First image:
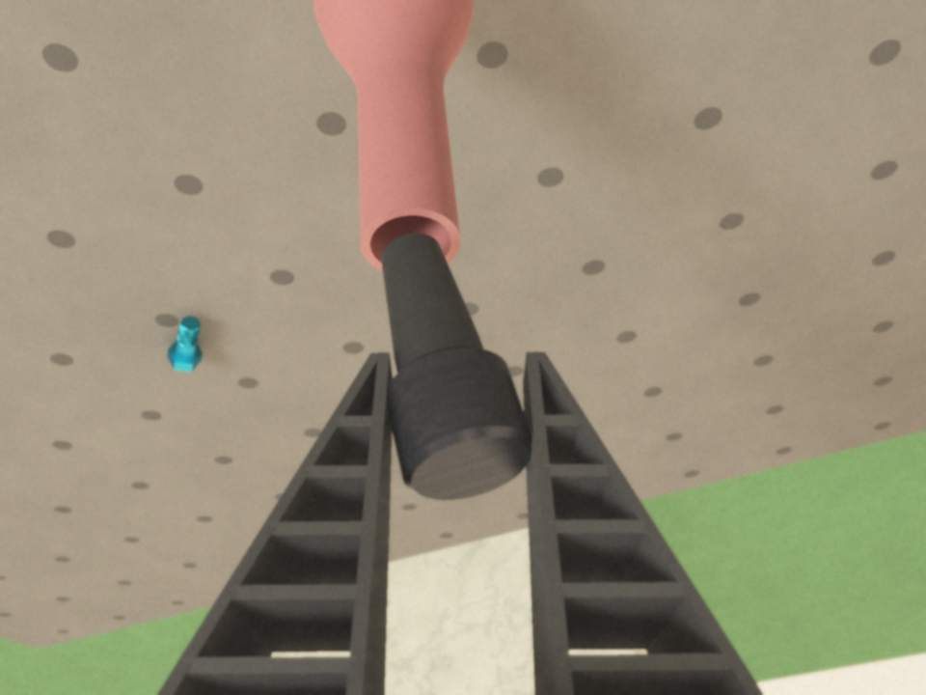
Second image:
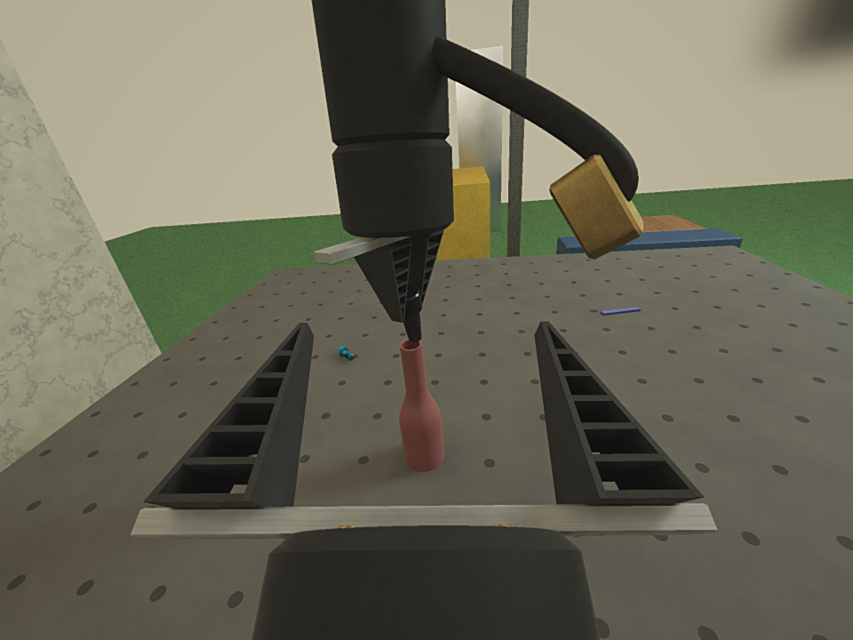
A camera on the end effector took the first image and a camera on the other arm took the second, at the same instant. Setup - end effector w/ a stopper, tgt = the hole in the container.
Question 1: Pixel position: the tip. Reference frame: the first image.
[411, 255]

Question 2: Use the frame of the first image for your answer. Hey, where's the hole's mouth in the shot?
[410, 244]

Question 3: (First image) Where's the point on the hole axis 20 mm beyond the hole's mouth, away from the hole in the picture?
[417, 339]

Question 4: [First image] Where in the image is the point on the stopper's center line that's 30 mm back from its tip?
[453, 408]

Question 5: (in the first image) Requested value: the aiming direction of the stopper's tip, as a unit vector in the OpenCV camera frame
[-0.24, -0.78, 0.58]

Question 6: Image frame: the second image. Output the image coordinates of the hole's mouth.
[410, 344]

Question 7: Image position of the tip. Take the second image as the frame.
[415, 338]

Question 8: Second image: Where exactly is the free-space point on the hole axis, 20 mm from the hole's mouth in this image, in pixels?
[407, 321]

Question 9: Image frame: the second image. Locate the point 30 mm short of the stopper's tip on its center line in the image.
[408, 304]

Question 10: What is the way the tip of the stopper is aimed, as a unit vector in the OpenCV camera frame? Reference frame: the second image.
[0.13, 0.80, 0.59]

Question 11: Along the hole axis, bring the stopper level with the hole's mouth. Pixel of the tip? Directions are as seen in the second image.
[416, 345]

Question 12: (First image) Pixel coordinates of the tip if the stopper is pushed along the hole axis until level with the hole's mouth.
[409, 225]

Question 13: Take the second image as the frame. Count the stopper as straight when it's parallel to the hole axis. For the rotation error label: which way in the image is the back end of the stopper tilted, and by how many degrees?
Left, 4°

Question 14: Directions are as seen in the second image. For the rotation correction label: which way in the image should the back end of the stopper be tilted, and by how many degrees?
Right, 4°

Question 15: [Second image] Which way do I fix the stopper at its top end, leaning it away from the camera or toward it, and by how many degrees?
Away from the camera, 8°

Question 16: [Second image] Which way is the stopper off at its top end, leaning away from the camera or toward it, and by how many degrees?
Toward the camera, 8°

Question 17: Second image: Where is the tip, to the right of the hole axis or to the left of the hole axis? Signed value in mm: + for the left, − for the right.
-3.8

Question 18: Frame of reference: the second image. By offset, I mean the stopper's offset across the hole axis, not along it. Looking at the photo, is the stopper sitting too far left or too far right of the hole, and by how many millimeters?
Too far right, 3.8 mm

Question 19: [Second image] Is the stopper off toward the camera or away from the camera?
toward the camera

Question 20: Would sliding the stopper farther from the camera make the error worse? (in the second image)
No

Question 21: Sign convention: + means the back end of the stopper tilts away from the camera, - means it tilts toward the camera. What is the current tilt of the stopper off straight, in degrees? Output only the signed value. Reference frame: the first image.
-2

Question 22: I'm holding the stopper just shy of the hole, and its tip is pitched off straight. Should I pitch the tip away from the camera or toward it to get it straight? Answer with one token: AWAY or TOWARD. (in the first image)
TOWARD

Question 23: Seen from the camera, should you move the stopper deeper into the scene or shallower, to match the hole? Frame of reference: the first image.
Deeper

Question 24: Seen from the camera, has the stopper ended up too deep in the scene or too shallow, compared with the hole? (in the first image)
Too shallow
